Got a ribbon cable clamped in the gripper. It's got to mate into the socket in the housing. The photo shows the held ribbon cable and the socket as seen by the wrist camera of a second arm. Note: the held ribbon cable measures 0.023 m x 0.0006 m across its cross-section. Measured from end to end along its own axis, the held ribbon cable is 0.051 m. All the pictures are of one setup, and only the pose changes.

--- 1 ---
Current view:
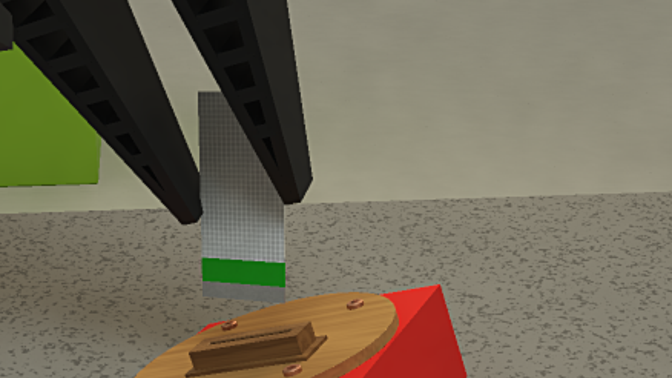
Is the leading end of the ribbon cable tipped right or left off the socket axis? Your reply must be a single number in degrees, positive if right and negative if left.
-17.6
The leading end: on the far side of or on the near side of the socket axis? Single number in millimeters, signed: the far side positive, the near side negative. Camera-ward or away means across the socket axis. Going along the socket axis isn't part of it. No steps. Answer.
0
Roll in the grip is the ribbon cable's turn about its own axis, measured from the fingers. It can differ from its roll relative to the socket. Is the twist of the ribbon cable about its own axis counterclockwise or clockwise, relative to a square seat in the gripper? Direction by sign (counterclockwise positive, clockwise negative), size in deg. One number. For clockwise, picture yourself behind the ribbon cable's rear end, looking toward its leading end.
+0.8
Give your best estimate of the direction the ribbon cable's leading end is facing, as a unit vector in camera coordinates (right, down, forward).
[0.02, 0.97, 0.23]

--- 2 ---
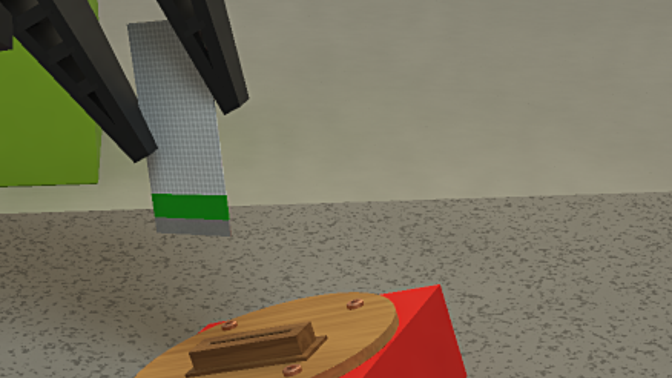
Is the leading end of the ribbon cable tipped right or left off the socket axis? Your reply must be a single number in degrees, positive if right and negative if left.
-11.3
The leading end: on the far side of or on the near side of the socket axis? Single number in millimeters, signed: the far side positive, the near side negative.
-1
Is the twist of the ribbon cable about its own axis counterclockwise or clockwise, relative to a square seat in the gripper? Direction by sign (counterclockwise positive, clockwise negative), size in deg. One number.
-21.8
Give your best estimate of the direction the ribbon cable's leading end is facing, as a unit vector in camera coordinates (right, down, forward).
[0.13, 0.94, 0.31]

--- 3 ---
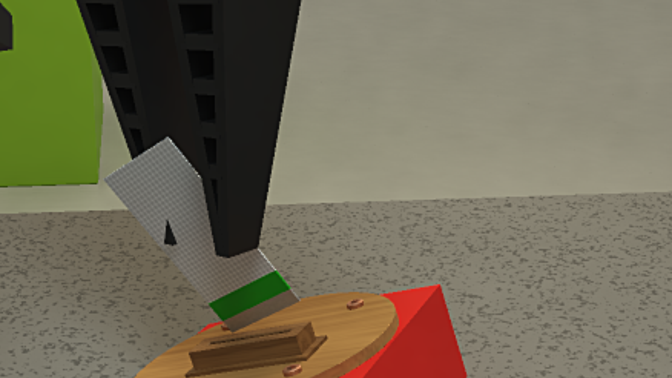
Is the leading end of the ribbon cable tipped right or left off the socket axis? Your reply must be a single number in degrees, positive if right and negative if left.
+19.7
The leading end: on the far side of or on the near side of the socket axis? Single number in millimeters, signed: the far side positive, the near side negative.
-2
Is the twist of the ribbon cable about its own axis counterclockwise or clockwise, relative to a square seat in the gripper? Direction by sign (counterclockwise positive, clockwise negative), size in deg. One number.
+24.4
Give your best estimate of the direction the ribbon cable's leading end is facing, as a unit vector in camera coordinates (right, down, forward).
[0.62, 0.72, 0.31]

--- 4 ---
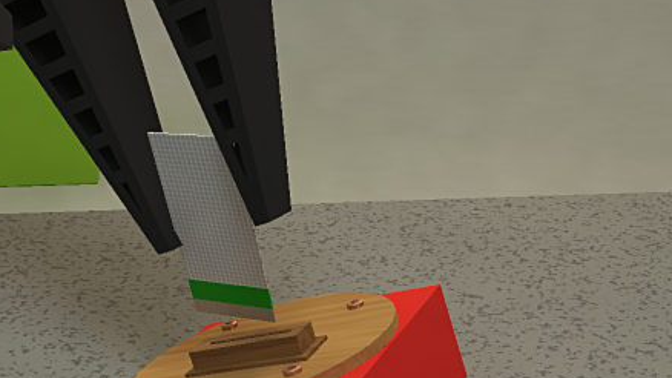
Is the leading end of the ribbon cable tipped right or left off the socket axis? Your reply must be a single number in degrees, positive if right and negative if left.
-4.0
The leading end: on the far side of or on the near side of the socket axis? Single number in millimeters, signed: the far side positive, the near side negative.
+2
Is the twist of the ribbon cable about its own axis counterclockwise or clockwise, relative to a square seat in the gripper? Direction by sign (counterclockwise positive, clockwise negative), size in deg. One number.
-2.7
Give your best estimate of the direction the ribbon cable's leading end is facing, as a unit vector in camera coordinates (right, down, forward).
[0.22, 0.80, 0.56]

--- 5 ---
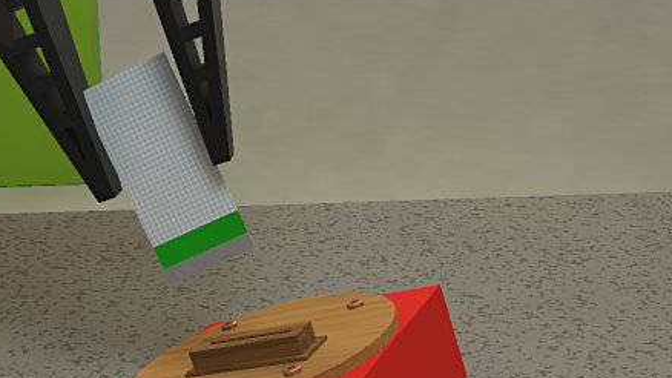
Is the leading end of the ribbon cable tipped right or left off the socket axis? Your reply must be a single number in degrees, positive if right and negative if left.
+6.1
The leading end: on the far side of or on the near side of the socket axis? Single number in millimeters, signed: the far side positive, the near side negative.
-2
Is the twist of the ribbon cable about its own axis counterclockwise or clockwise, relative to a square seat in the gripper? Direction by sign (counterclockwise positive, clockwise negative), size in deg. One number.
-0.2
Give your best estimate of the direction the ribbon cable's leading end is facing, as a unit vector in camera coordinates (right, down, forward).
[0.43, 0.88, 0.20]

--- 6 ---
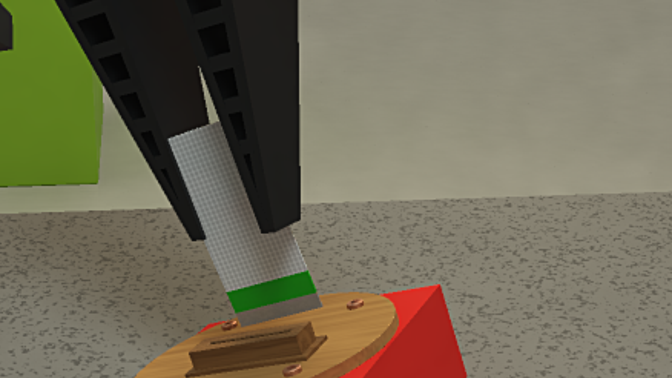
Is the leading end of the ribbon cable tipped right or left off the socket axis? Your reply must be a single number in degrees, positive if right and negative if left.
+4.4
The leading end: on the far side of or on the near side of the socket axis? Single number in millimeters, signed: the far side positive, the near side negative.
-3
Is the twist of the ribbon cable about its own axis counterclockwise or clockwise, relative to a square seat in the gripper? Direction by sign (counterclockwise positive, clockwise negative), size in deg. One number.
+18.9
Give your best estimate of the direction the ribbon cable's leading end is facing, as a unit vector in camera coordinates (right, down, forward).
[0.39, 0.87, 0.30]

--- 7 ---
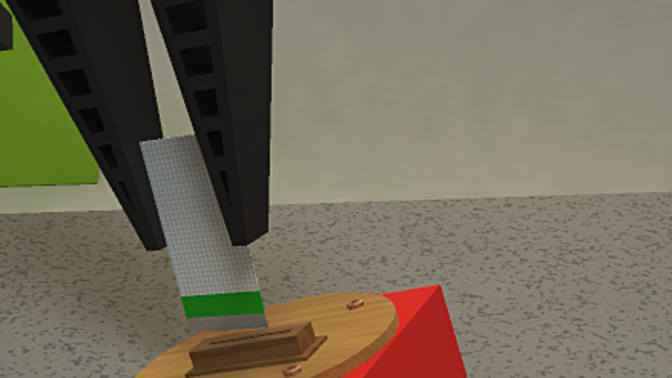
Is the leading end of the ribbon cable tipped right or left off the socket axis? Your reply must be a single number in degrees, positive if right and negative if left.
-4.6
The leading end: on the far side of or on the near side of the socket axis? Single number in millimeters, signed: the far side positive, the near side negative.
+6
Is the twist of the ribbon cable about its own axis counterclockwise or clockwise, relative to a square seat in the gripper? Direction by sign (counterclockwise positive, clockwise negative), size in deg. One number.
+6.6
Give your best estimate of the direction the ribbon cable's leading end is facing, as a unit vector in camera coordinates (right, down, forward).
[0.24, 0.92, 0.32]
